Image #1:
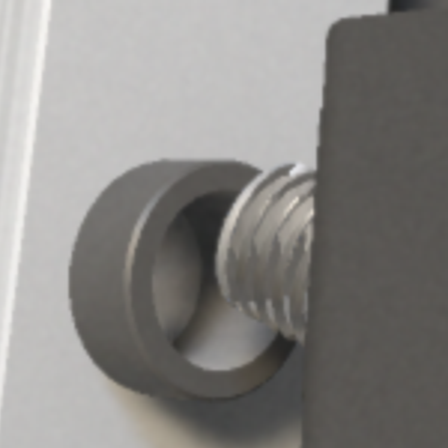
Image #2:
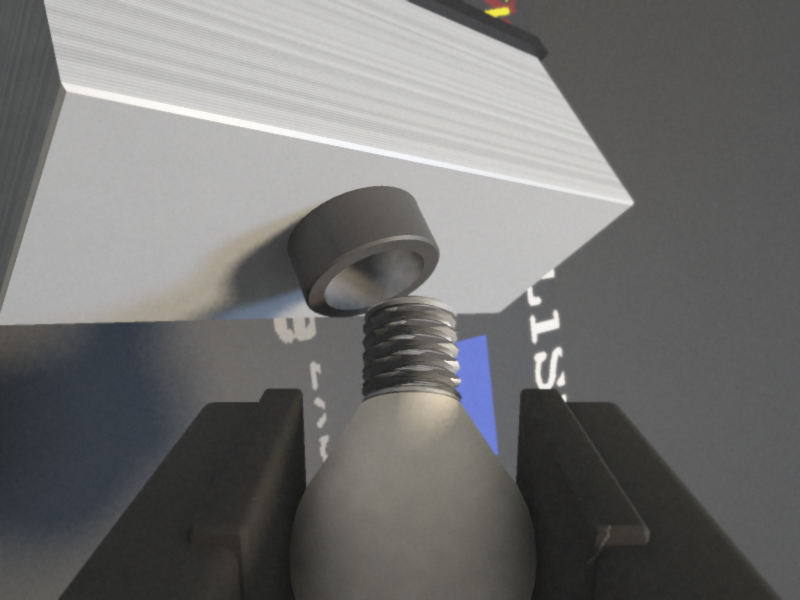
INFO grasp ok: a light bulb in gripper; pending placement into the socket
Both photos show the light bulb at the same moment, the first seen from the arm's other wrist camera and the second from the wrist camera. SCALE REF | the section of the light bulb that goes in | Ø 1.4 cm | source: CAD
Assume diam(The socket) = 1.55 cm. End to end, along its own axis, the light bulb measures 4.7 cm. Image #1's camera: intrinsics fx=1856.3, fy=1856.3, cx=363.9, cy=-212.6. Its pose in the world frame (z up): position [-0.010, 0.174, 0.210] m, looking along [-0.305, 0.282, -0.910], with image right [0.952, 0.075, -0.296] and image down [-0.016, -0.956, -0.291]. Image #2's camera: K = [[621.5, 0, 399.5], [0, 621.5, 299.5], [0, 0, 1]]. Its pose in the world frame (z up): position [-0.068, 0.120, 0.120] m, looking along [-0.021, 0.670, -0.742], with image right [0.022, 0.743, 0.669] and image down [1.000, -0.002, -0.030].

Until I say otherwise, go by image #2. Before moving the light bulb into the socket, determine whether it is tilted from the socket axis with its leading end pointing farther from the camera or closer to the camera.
farther

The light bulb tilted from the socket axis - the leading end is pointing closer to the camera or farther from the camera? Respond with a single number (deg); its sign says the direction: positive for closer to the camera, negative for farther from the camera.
-4.6

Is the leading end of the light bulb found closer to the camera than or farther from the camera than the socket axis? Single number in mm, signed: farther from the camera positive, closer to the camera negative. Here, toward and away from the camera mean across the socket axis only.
2.6

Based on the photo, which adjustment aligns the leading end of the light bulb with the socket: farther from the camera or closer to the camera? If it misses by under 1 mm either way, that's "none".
closer

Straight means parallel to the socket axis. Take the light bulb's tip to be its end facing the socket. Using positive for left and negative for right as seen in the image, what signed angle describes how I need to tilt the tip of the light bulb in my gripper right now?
21.1°
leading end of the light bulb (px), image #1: (269, 235)
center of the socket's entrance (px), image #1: (224, 279)
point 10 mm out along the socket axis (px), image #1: (295, 282)
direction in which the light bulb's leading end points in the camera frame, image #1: [-0.75, -0.19, 0.64]
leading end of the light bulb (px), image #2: (410, 315)
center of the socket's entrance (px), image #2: (375, 281)
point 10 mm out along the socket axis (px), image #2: (400, 340)
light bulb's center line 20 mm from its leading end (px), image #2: (411, 452)
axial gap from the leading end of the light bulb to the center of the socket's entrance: 6.1 mm
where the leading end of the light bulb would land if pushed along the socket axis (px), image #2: (395, 280)
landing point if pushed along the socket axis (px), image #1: (227, 234)
